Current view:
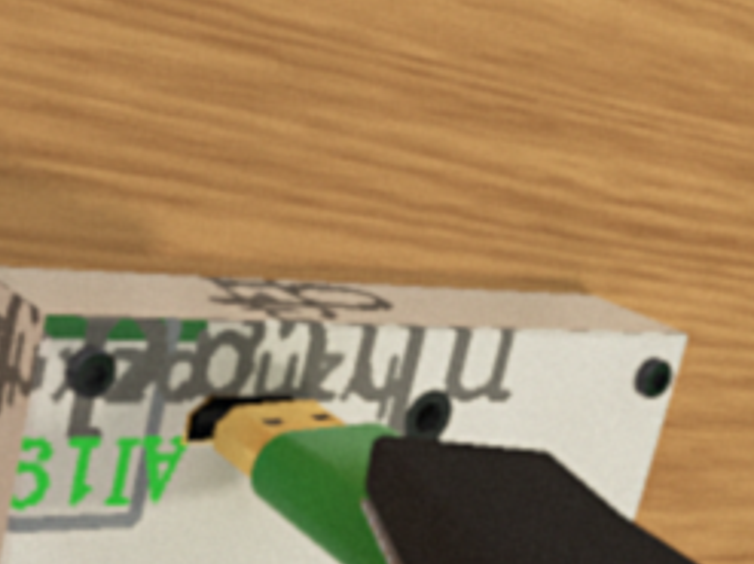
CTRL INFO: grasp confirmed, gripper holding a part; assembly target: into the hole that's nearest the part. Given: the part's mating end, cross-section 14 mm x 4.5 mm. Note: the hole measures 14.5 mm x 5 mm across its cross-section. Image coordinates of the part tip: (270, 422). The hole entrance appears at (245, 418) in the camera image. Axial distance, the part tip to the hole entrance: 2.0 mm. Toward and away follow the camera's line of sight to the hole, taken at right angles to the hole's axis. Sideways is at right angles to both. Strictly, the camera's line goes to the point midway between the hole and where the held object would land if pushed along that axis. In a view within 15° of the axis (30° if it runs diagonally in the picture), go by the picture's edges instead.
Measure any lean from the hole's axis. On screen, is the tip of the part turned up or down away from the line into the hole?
up
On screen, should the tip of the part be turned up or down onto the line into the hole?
down
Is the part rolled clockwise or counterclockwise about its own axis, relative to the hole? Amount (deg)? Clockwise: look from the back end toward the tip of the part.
4 degrees counterclockwise
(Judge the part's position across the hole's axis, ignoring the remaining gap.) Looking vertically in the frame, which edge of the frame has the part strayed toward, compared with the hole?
The top edge
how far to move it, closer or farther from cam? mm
closer, 1.3 mm
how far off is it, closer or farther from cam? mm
farther, 1.3 mm
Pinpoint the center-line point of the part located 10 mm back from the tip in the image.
(327, 463)
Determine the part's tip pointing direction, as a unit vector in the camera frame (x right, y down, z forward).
[-0.46, -0.35, 0.81]
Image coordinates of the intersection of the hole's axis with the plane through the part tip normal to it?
(256, 425)
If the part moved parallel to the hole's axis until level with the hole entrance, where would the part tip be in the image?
(259, 414)
